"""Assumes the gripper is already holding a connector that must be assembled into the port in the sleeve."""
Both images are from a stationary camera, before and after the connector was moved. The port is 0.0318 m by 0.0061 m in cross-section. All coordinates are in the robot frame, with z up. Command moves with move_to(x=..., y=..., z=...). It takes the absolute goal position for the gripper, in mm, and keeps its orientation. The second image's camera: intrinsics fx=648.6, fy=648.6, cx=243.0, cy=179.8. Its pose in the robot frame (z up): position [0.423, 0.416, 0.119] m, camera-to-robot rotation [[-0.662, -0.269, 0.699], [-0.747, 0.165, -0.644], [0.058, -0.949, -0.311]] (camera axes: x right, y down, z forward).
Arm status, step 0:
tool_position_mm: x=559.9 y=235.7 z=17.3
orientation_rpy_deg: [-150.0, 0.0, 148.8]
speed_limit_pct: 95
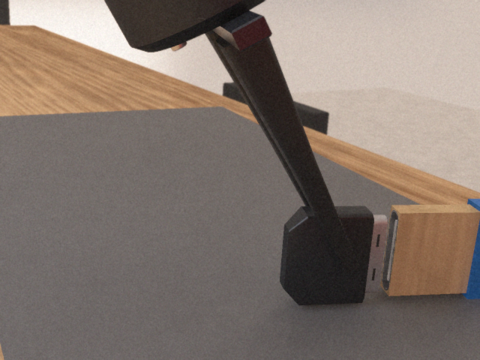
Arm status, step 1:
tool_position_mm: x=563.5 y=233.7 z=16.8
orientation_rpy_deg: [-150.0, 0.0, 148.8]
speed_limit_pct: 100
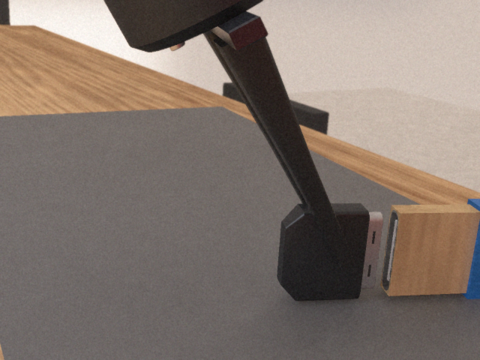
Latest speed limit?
100%
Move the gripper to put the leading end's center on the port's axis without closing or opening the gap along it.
move_to(x=563.4, y=233.8, z=16.7)
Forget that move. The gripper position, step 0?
x=559.9 y=235.7 z=17.3
